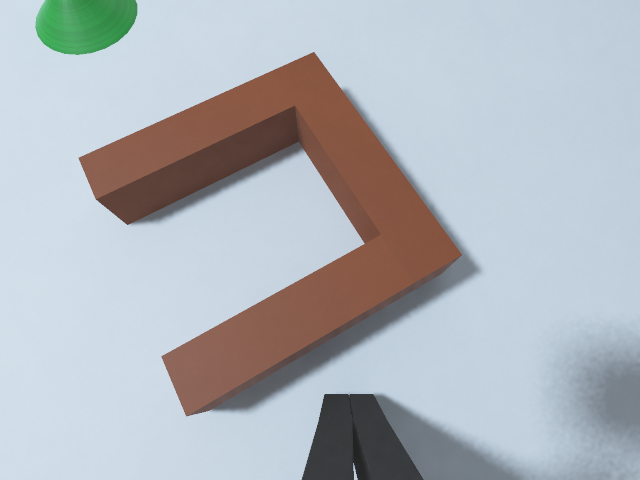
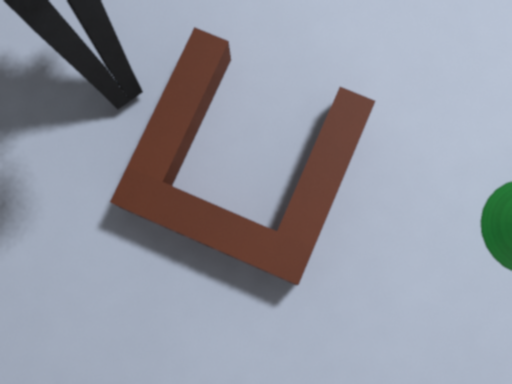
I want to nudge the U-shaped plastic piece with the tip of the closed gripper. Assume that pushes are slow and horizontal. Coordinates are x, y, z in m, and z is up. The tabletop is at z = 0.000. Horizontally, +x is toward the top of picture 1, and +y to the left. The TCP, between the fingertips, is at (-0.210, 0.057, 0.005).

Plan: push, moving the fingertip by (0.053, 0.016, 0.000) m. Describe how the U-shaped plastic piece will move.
It slides along with almost no turn.
